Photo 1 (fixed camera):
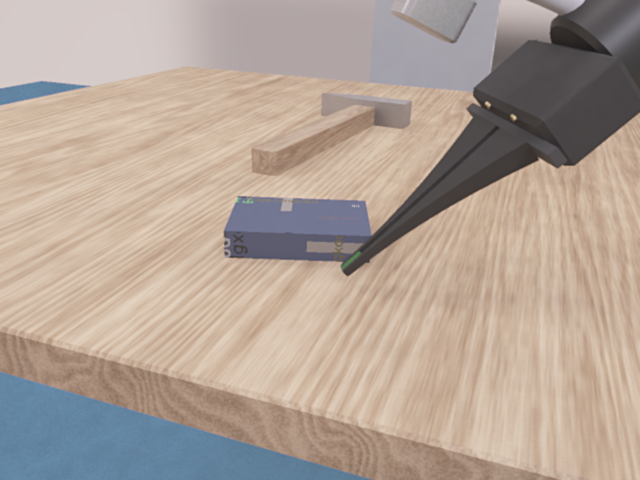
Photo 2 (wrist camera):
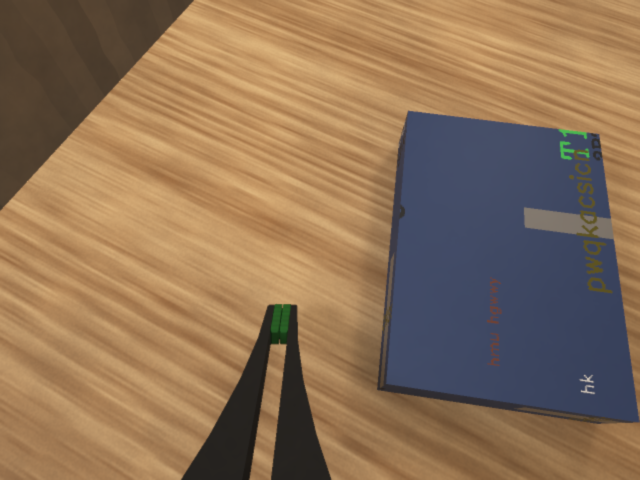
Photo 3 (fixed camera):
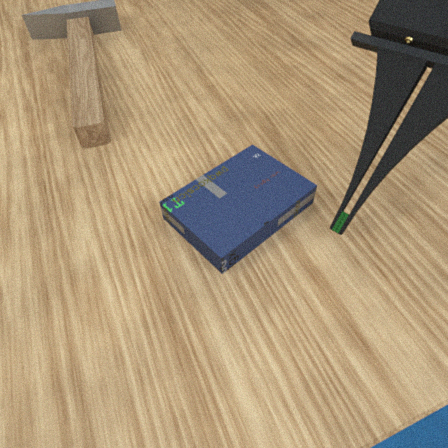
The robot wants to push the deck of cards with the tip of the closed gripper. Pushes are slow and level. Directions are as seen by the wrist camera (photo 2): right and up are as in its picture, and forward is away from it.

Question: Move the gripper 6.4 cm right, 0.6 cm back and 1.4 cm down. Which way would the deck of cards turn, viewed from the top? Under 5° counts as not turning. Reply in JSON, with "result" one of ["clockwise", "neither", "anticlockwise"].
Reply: {"result": "anticlockwise"}

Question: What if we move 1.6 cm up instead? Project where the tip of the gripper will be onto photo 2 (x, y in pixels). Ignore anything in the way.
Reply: (283, 258)
